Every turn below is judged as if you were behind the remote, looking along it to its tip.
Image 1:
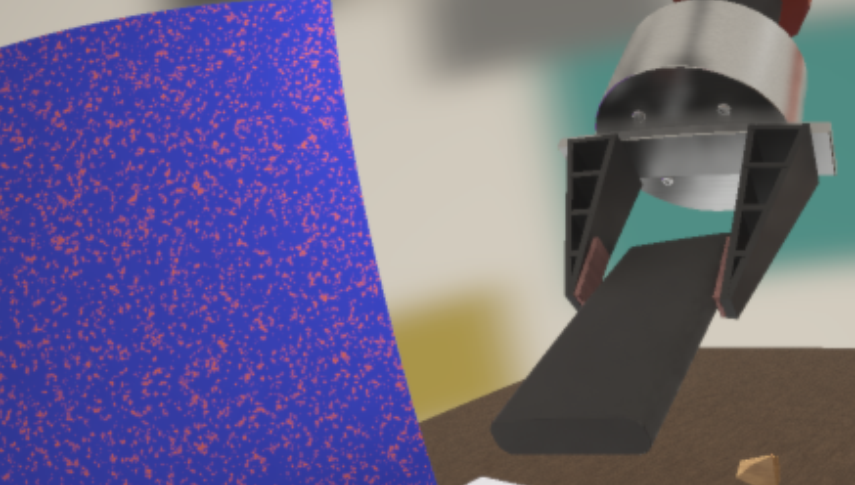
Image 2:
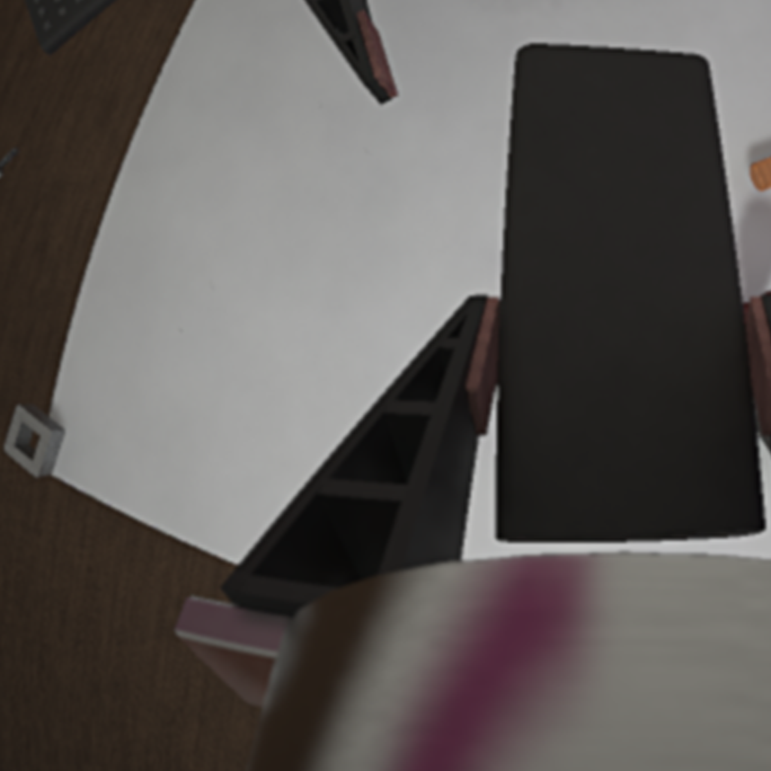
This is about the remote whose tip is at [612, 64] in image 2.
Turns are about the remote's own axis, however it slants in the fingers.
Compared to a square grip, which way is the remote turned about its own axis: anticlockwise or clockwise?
Clockwise
